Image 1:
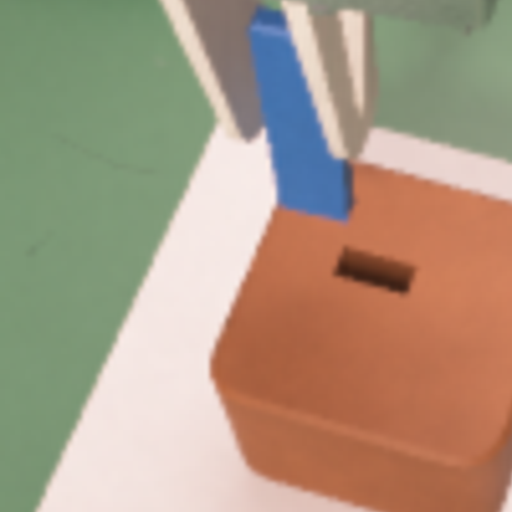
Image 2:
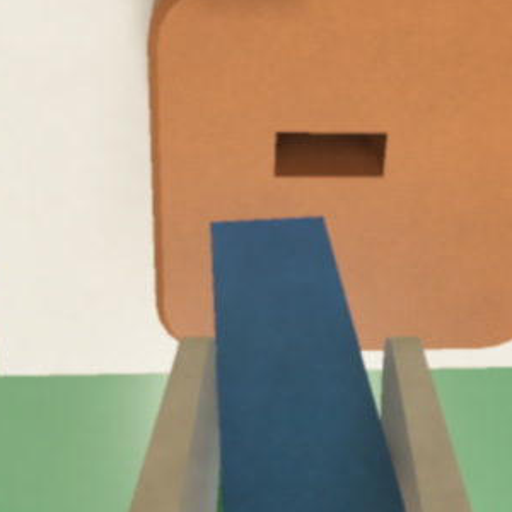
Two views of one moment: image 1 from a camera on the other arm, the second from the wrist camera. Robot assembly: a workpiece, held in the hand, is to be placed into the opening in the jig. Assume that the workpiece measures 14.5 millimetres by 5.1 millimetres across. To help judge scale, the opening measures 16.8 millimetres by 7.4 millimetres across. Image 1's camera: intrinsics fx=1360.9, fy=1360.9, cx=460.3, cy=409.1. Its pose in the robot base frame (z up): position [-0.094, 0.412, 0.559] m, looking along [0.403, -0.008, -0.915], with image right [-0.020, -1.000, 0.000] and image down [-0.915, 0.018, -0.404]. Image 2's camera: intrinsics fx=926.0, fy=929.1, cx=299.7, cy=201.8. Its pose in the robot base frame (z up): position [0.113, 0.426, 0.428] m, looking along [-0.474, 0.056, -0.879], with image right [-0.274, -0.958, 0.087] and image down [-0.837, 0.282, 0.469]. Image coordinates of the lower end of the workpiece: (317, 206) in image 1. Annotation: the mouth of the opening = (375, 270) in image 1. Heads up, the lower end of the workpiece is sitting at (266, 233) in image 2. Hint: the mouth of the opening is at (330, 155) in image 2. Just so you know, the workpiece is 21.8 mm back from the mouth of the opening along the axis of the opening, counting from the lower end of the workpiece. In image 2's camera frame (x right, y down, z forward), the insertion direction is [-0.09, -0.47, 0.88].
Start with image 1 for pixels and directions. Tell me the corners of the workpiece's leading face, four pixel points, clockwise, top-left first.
(289, 192), (349, 207), (344, 221), (284, 206)
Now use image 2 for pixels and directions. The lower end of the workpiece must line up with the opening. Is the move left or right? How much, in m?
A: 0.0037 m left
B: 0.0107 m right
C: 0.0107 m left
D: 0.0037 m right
B
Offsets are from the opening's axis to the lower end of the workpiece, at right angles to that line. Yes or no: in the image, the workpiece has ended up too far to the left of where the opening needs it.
Yes
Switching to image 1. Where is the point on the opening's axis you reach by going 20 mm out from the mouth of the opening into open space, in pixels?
(369, 221)
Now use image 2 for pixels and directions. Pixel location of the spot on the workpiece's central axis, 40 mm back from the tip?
(299, 443)
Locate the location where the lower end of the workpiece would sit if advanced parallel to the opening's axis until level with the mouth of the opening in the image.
(258, 160)
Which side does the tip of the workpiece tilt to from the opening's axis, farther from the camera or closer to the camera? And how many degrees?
farther, 1 degree
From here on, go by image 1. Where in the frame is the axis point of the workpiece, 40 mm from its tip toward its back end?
(301, 80)
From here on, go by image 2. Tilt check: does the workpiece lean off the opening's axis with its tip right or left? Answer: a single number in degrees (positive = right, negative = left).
-1
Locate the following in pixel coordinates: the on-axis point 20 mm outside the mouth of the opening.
(347, 219)
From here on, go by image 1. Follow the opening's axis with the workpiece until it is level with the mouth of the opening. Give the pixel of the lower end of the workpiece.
(326, 261)
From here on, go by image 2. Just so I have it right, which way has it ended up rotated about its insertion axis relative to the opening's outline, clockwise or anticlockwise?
Anticlockwise
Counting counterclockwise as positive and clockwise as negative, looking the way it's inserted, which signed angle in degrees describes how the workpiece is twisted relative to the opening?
3°
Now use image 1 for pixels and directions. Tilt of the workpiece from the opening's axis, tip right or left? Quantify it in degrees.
left, 2 degrees
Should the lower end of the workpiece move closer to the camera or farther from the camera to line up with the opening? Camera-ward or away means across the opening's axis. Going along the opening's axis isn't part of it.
closer
